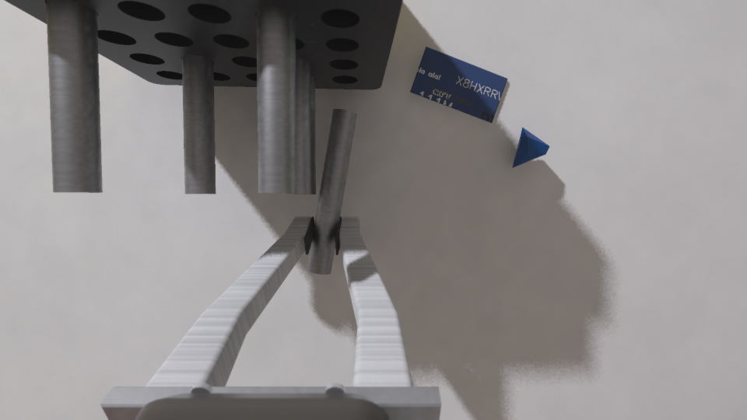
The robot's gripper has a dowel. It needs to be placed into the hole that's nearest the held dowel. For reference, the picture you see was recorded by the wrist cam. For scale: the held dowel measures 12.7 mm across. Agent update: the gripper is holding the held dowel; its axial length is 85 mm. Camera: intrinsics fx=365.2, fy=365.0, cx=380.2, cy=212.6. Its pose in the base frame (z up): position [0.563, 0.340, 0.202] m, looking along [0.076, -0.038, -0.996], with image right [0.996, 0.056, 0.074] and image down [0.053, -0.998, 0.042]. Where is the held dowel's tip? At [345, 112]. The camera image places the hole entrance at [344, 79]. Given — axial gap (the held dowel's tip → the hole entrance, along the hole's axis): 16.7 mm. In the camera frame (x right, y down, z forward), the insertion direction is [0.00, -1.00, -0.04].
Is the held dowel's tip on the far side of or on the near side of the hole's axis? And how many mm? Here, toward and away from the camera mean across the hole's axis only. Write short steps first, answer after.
Tip at [345, 112], hole at [344, 79]
Gap along the axis ≈ 16.7 mm
Pushed straight in, it lands at [345, 80]
Its miss has a component of 0.5 px to the far side
Scale that way ≈ 0.61 px/mm
Offset = 0.5 / 0.61 = 0.8 mm
So: 0.8 mm to the far side
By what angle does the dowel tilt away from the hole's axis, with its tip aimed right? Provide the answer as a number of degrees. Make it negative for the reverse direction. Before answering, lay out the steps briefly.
Tip at [345, 112]
50 mm back along its center line: [329, 206]
If it were straight, that would be at [345, 207]
The difference has a component of 15.6 px left
At about 1.9 px/mm, that's 15.6 / 1.9 = 8.2 mm
Its tail end leans asin(8.2 / 50) = 9° that way, so its tip points right
So: 9
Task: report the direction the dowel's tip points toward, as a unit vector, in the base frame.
[0.11, 0.99, -0.01]
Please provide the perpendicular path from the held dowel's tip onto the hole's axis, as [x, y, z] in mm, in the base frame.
[0.0, 0.0, 0.8]
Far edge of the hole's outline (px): [344, 83]
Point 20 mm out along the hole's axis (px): [345, 118]
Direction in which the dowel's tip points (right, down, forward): [0.16, -0.99, -0.02]
